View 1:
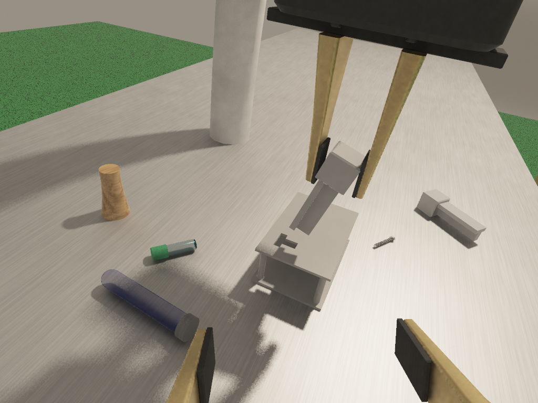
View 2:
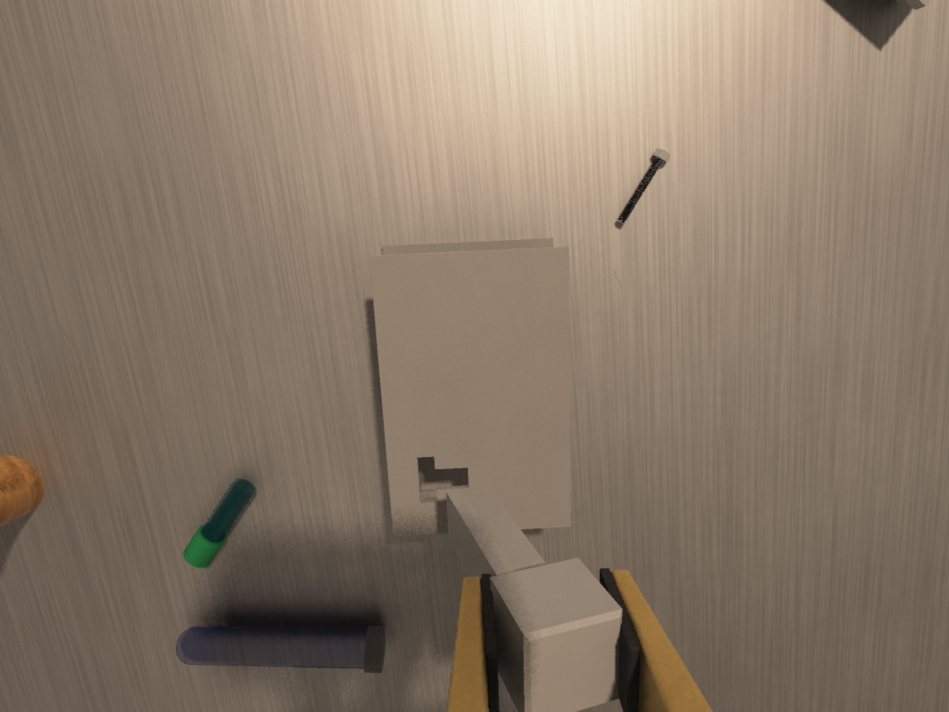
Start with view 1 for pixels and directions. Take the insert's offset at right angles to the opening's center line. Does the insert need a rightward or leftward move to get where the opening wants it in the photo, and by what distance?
Leftward, 8.1 mm

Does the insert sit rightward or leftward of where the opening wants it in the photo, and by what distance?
Rightward, 8.1 mm

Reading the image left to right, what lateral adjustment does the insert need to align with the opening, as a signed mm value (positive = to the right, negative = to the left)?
-8.1 mm

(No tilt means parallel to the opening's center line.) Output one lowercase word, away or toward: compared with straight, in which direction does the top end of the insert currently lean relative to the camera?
toward

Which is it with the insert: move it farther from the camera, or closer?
Move it farther from the camera, 3.0 mm.

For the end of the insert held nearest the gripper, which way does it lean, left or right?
right

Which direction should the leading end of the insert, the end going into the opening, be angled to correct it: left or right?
right

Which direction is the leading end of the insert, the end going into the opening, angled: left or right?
left
